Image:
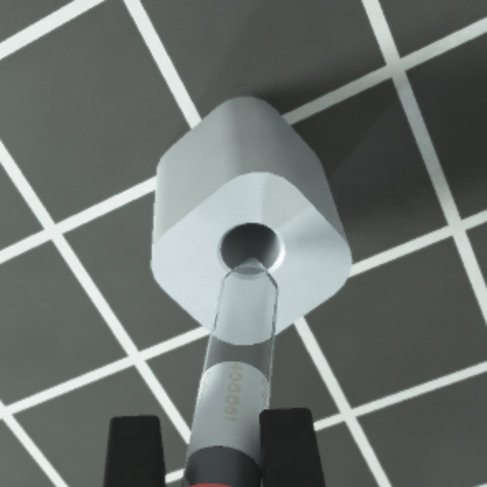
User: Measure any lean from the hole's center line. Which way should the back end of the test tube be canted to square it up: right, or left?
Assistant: It should be canted right.
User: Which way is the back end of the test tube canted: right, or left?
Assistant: It's canted left.
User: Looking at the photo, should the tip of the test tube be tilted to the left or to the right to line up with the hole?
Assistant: To the left.
